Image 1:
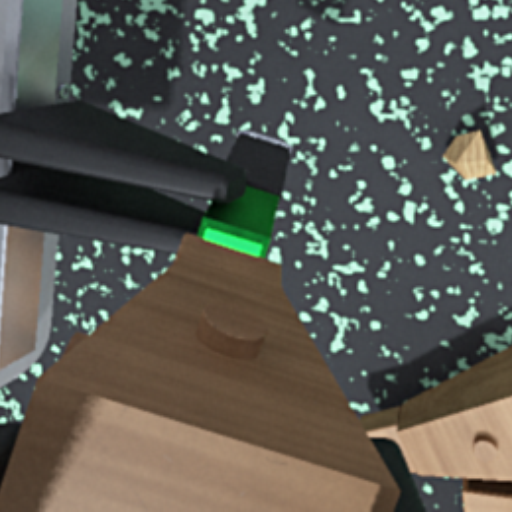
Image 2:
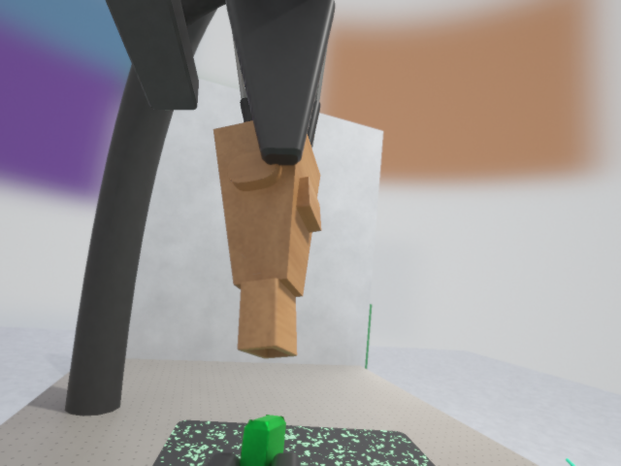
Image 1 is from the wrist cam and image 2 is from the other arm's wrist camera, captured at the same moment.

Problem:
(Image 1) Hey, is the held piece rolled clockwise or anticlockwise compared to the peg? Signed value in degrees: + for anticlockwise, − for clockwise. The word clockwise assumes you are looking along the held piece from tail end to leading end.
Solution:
-2
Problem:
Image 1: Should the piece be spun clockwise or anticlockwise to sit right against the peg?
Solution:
anticlockwise
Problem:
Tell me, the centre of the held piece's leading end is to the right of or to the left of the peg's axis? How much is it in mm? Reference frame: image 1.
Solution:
right, 0.5 mm
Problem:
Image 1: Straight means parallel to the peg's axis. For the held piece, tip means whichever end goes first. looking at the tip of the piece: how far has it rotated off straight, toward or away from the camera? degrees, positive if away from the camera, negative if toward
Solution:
+8°
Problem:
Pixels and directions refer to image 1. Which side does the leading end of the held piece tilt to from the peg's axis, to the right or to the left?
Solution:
left
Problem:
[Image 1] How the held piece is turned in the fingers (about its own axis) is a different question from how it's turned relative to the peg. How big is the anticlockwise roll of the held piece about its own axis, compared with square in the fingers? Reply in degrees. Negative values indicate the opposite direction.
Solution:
-18
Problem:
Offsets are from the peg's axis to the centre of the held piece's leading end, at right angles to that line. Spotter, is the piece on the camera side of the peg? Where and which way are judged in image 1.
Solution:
Yes
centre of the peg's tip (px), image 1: [232, 243]
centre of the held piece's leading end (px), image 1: [225, 273]
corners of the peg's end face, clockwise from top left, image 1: [203, 223], [267, 243], [260, 263], [197, 243]
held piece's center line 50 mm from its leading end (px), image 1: [198, 422]
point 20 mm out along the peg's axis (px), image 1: [217, 289]
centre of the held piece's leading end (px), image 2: [269, 353]
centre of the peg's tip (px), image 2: [267, 417]
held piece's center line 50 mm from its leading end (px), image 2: [271, 208]
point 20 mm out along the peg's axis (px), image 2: [276, 340]
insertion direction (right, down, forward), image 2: [-0.08, 0.92, -0.39]
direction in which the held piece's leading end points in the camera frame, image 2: [0.04, 0.89, -0.46]
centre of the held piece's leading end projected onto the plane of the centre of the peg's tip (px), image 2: [261, 416]
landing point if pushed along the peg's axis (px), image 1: [236, 237]
